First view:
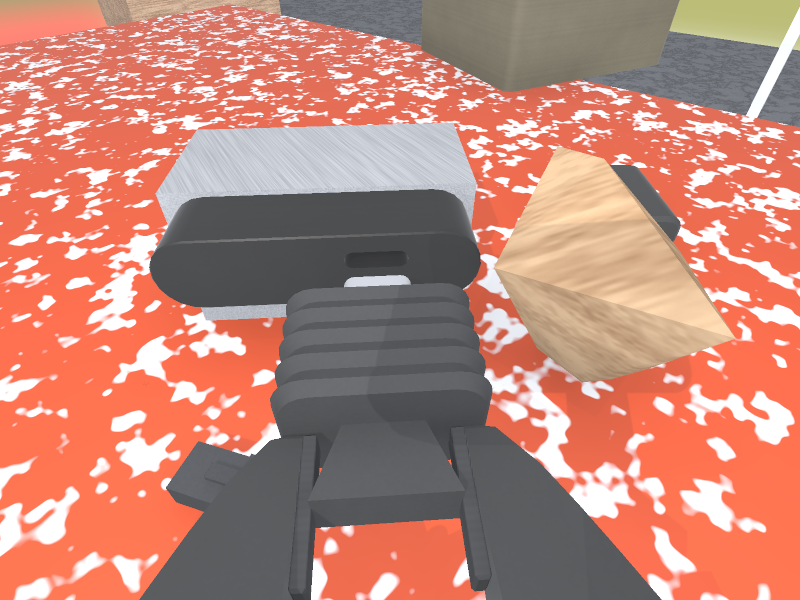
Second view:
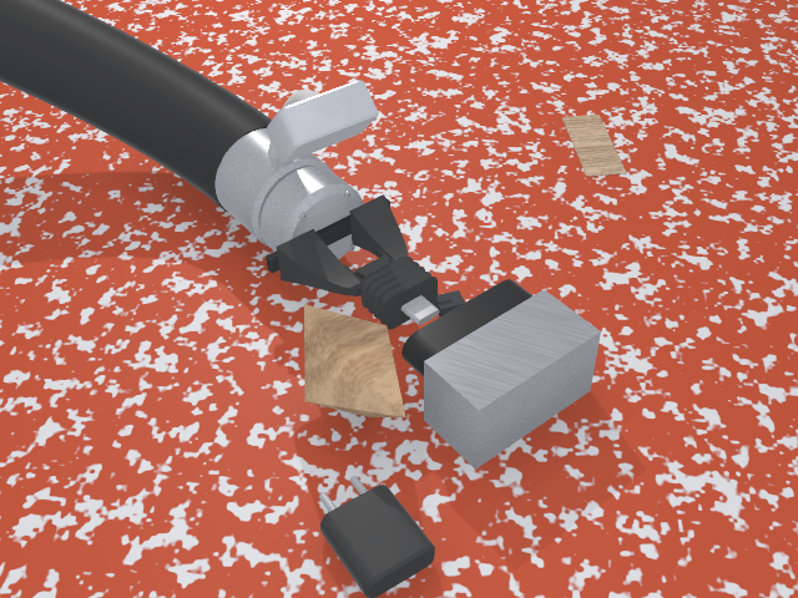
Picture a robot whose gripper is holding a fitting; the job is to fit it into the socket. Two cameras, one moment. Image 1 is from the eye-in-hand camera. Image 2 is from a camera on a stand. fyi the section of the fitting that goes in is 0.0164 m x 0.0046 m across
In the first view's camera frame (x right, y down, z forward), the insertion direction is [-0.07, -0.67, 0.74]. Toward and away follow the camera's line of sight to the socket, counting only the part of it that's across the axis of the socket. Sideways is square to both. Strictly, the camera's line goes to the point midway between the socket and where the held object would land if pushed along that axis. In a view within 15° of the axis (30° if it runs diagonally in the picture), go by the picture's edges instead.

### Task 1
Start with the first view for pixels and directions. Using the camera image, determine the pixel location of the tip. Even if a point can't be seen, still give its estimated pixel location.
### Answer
(377, 282)
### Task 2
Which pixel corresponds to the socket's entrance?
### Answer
(376, 259)
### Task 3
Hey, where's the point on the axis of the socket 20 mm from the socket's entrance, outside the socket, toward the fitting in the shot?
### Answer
(378, 312)
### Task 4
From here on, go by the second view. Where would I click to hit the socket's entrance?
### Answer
(439, 326)
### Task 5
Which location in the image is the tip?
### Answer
(429, 317)
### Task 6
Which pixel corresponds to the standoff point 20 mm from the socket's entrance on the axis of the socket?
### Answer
(417, 307)
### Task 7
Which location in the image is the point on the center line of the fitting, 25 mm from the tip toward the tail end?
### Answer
(402, 294)
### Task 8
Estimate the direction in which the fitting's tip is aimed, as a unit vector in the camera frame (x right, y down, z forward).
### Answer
[0.62, 0.53, -0.58]
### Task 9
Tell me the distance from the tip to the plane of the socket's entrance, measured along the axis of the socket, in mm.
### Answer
9.5
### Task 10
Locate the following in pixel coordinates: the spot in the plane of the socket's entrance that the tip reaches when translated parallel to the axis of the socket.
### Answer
(439, 326)
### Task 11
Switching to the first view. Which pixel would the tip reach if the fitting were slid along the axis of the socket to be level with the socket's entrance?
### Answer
(376, 259)
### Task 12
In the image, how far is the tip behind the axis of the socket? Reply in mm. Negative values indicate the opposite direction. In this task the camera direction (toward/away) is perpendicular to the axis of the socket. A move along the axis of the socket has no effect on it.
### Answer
0.0
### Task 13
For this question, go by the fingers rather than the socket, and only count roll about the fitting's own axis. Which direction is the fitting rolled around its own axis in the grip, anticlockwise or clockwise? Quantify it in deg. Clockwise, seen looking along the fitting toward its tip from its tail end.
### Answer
0°
